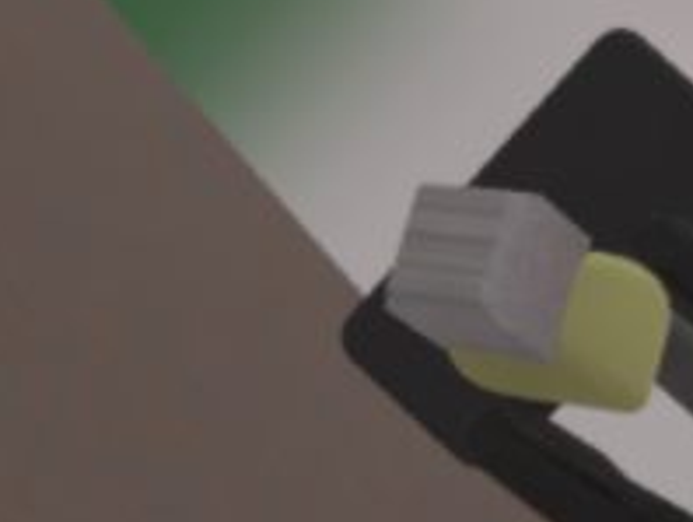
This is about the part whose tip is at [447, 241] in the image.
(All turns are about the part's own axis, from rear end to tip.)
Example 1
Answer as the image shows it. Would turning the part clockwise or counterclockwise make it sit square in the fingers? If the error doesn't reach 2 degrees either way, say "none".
Clockwise
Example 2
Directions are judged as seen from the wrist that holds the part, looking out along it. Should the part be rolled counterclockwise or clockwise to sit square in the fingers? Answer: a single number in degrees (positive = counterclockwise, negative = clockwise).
+32
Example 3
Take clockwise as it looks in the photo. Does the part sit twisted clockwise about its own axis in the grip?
No
